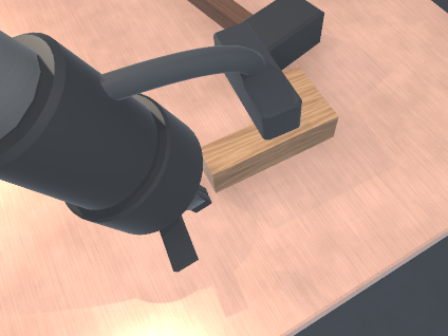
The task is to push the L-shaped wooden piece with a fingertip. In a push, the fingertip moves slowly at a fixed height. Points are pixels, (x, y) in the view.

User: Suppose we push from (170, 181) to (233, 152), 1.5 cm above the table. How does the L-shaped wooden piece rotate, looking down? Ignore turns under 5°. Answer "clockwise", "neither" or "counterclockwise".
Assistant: neither

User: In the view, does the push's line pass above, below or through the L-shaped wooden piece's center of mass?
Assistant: Through it

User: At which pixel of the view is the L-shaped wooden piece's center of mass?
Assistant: (275, 130)
